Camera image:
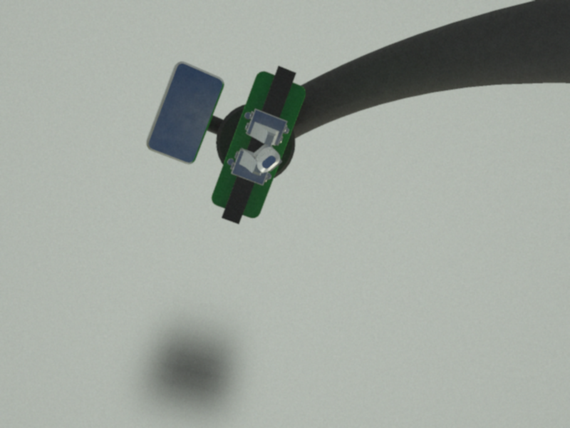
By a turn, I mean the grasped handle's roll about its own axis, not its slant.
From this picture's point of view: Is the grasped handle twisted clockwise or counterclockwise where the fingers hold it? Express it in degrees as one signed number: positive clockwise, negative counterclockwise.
29
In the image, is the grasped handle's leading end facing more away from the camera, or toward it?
Toward
